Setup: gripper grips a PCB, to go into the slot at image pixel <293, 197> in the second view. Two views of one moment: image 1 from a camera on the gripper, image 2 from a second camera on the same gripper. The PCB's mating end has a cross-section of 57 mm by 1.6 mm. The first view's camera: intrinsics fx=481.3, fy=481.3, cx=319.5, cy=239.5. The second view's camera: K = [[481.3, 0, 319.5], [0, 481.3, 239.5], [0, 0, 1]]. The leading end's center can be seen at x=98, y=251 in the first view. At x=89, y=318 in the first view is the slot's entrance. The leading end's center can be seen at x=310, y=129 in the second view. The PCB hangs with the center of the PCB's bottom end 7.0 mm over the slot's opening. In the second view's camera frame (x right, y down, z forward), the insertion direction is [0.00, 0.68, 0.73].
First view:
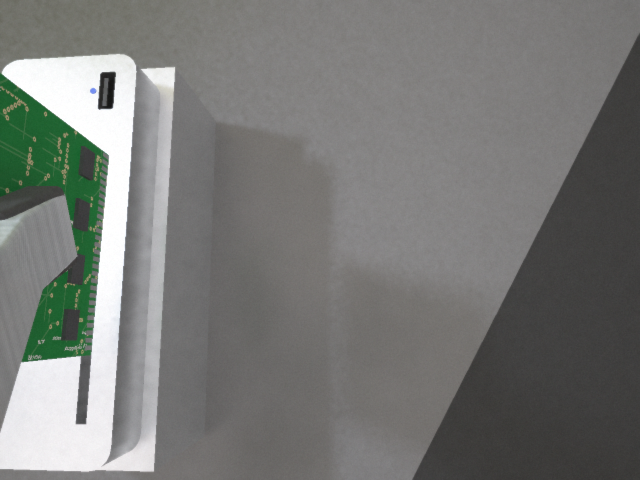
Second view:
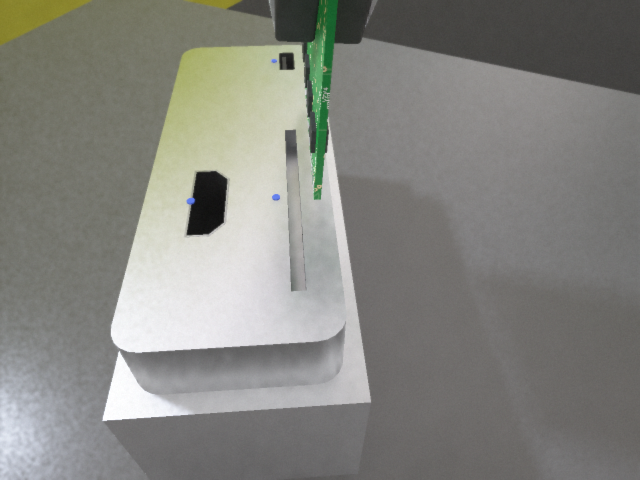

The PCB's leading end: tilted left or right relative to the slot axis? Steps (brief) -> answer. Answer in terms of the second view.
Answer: Leading end at x=310, y=129
20 mm back along its center line: x=315, y=56
If it were straight, that would be at x=310, y=57
The difference has a component of 5.1 px right
At about 4.23 px/mm, that's 5.1 / 4.23 = 1.2 mm
Its tail end leans asin(1.2 / 20) = 3° that way, so its leading end points left
Final answer: left

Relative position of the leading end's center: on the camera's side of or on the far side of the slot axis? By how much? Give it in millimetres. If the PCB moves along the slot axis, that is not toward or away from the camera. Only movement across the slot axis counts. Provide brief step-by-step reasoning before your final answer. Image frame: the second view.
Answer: The second view: leading end at x=310, y=129, slot at x=293, y=197
The first view: leading end at x=98, y=251, slot at x=89, y=318
Let g be the gap along the axis, d the offset away from the second view's camera, and s the offset to the right in the second view
s ≈ 4.9 mm
In the second view it looks 17.8 mm out along the axis: 0.74 g + 0.67 d - 0.02 s = 17.8
In the first view it looks -18.8 mm across the axis (down is positive): -1.0 d + 0.02 s = -18.8
Solving: g = 7.1 mm, d = 18.9 mm
Final answer: far side, 18.9 mm

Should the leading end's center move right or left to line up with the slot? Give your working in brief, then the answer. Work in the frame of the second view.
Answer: Leading end at x=310, y=129, slot at x=293, y=197
Gap along the axis ≈ 7.0 mm
Pushed straight in, it lands at x=311, y=151
Its miss has a component of 18.6 px right
Scale that way ≈ 3.79 px/mm
Offset = 18.6 / 3.79 = 4.9 mm
Final answer: left

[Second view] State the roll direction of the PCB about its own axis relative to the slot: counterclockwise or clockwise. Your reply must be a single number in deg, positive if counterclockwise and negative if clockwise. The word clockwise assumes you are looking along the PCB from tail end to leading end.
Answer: -1

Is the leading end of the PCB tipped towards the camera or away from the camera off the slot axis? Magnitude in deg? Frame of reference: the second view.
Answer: towards, 1°

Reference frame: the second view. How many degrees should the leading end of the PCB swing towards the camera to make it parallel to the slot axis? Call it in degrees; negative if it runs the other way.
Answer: -1
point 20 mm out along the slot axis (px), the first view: x=43, y=318
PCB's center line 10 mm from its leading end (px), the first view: x=79, y=245
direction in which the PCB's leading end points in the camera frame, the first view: [0.04, 0.18, 0.98]
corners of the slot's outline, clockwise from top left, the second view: x=284, y=130, x=295, y=129, x=306, y=290, x=291, y=291
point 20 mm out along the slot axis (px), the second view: x=290, y=129
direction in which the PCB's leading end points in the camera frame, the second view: [-0.06, 0.69, 0.72]
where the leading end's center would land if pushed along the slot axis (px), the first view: x=111, y=254
